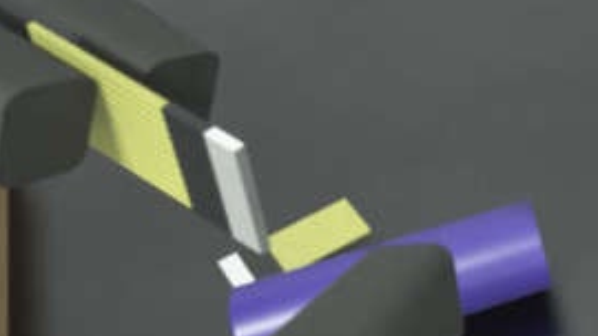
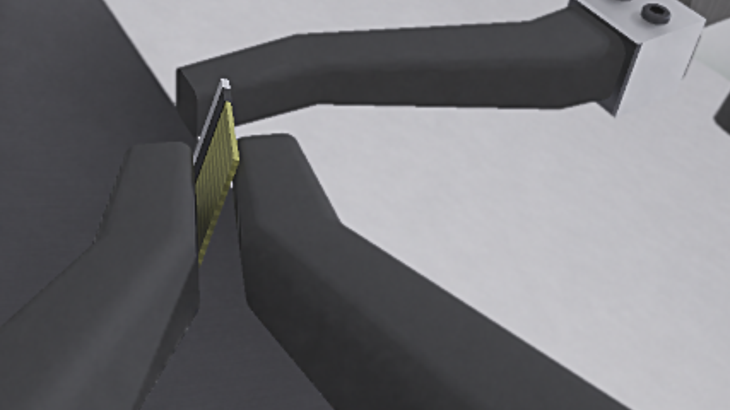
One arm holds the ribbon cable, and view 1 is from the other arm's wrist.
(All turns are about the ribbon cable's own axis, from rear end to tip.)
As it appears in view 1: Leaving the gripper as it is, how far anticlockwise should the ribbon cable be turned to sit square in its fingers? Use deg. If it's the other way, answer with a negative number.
-23.2
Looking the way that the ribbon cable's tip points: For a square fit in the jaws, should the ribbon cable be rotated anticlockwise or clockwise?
Anticlockwise
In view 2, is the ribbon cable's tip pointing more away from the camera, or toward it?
Away
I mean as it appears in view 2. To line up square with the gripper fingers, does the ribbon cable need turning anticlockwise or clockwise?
Anticlockwise
